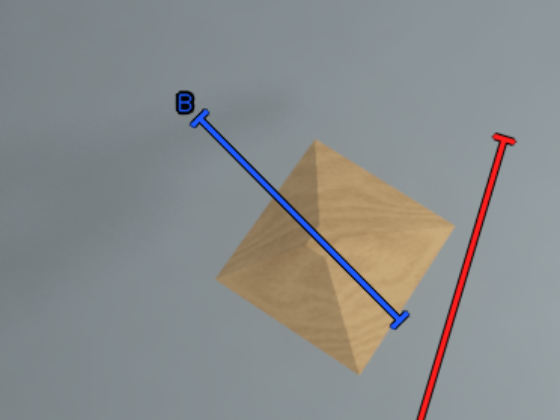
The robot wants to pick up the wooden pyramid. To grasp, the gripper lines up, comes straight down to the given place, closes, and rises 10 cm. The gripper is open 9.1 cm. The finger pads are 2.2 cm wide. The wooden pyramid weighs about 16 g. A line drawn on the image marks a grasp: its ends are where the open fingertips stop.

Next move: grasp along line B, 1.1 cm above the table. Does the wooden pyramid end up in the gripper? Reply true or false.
false
